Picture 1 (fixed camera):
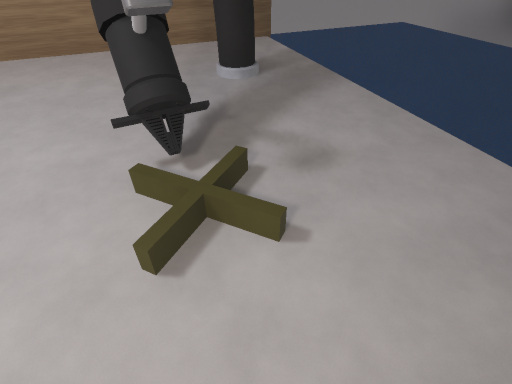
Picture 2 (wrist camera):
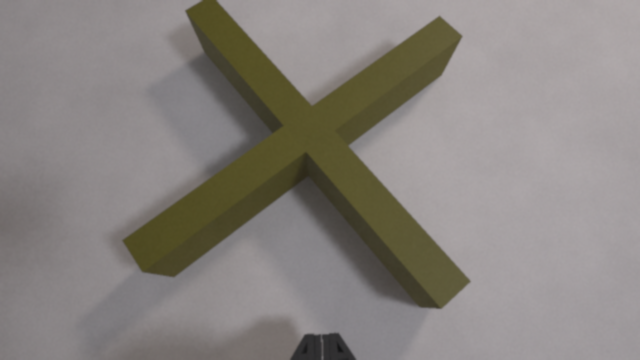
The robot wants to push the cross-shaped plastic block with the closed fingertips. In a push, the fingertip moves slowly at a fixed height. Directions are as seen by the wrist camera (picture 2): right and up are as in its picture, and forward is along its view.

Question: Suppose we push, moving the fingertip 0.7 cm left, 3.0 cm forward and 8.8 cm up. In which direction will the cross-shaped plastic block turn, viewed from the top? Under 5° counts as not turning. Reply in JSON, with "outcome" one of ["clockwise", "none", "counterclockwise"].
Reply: {"outcome": "none"}
